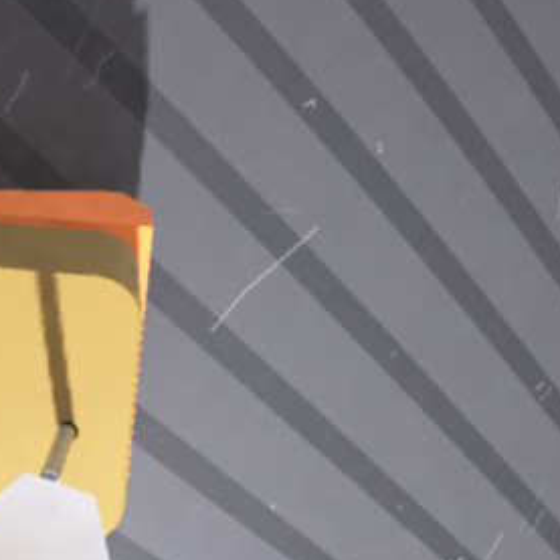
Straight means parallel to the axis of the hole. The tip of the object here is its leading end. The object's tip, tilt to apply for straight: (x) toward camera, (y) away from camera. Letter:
x

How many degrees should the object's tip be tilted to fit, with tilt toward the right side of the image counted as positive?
-5°

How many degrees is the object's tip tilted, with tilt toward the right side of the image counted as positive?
5°
